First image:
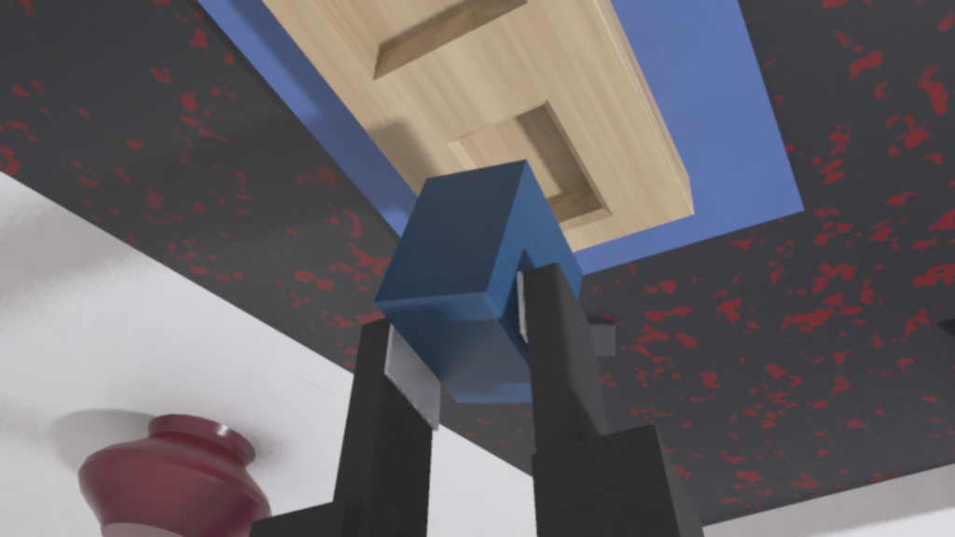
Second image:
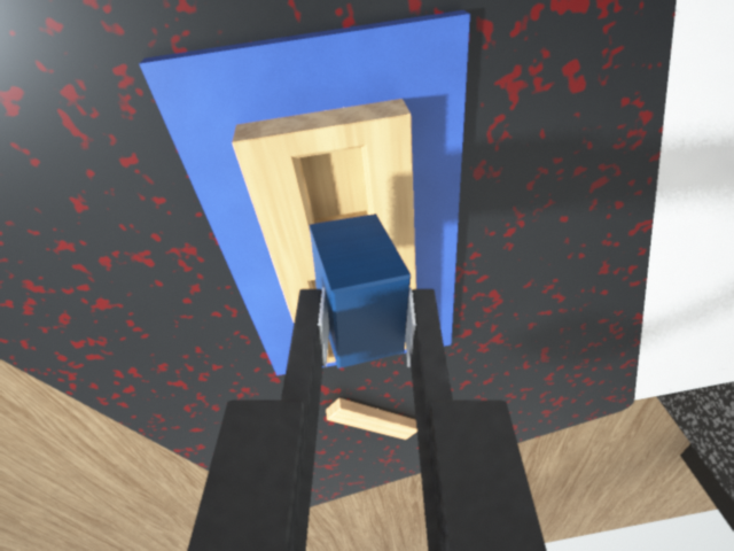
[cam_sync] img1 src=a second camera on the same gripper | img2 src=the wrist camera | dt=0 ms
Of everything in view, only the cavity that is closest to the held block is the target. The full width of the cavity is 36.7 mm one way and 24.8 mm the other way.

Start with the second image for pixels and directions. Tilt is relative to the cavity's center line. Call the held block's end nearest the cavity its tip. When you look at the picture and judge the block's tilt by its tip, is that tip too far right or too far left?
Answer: The tip is too far left.

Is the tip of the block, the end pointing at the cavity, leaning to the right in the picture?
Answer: No

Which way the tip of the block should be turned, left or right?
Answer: It should be turned to the right.

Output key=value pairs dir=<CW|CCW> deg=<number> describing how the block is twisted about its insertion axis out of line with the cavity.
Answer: dir=CW deg=6

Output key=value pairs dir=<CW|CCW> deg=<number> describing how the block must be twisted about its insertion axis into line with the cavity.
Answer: dir=CCW deg=6

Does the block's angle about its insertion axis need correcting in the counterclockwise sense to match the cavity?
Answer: Yes.

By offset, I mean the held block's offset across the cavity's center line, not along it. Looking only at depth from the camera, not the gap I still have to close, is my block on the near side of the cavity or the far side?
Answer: It's on the far side.

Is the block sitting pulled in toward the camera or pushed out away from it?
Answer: Pushed out away from the camera, 9.8 mm.
